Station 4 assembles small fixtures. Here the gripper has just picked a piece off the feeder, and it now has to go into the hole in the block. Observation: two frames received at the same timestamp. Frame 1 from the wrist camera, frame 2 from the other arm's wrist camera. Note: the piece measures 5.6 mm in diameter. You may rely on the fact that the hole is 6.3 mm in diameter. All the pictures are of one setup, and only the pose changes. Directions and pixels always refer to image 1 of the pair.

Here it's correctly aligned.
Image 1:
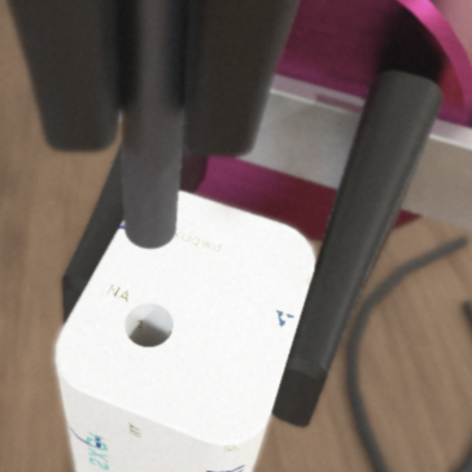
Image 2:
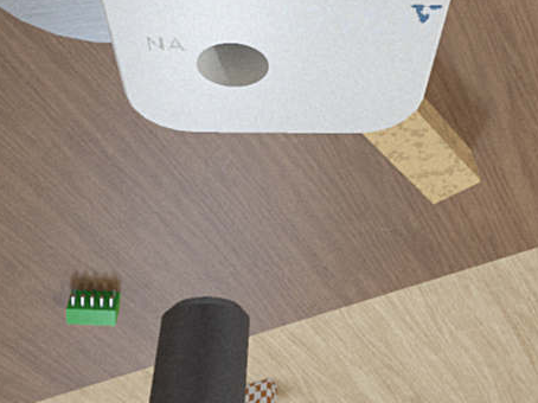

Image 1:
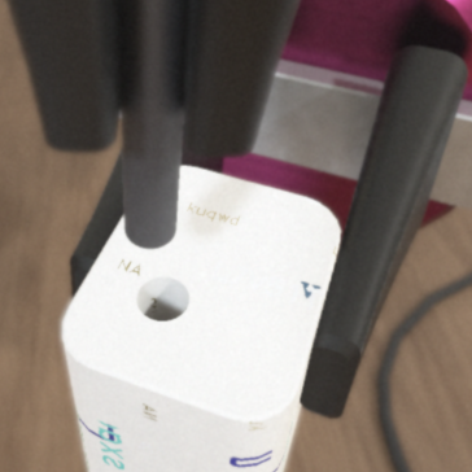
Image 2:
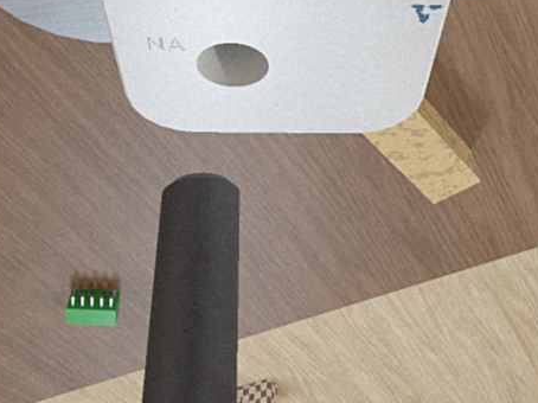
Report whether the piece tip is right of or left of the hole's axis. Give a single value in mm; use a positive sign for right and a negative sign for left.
-1.2
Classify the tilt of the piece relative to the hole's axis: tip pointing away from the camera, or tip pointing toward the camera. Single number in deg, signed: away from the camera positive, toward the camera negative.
4
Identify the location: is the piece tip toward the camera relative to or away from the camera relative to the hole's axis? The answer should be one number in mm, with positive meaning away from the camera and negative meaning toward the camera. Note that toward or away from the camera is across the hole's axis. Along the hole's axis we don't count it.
0.6

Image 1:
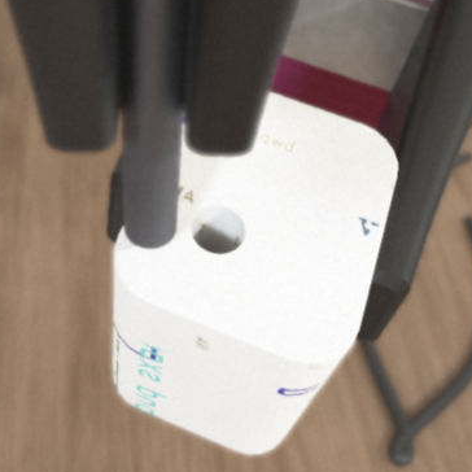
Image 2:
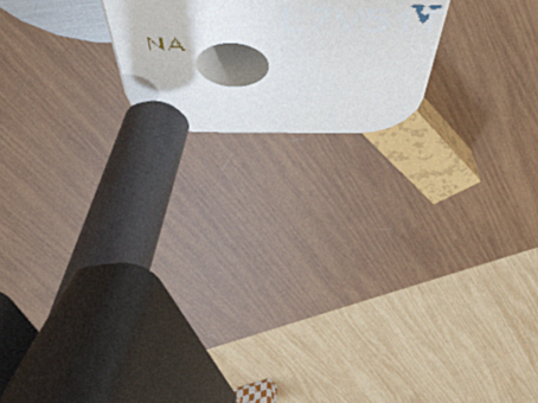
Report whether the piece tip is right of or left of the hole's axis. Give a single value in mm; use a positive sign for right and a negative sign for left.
-7.3
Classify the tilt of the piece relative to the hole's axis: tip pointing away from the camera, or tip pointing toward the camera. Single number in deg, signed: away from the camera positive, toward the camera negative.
-7
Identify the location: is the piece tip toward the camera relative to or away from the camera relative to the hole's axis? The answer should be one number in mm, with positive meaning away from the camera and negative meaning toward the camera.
-2.9

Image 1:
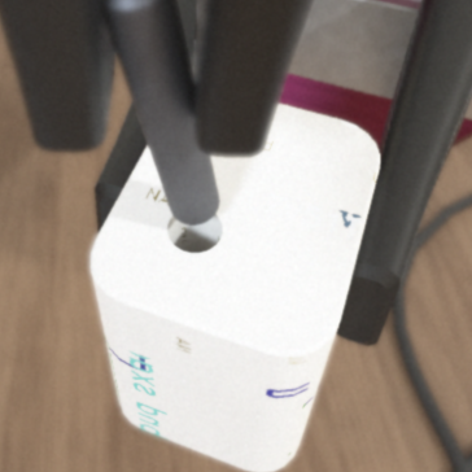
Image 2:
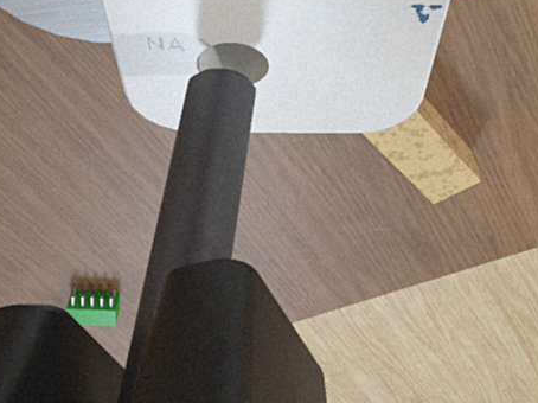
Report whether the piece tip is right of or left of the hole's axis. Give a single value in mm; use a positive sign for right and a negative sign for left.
0.0
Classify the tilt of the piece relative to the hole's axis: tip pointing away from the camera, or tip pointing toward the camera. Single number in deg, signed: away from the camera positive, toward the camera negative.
7
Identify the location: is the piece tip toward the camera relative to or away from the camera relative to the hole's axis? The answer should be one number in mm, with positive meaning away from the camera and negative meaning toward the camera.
1.4

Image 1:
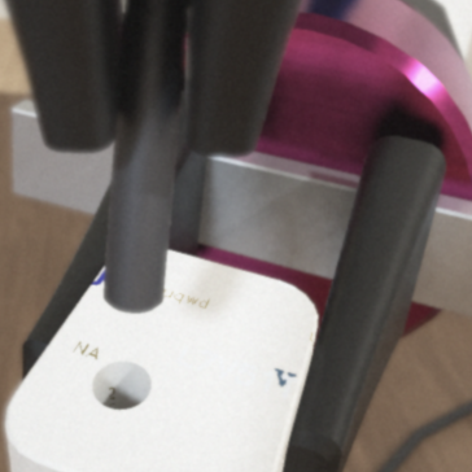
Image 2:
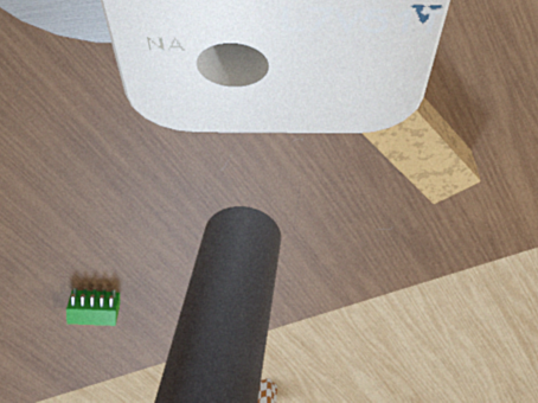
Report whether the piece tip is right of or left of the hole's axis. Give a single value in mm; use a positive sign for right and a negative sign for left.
1.0
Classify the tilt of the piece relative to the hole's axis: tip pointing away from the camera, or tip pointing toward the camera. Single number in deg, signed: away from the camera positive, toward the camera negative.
-21
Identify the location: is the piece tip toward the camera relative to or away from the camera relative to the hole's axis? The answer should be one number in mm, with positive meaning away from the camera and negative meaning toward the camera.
-2.3
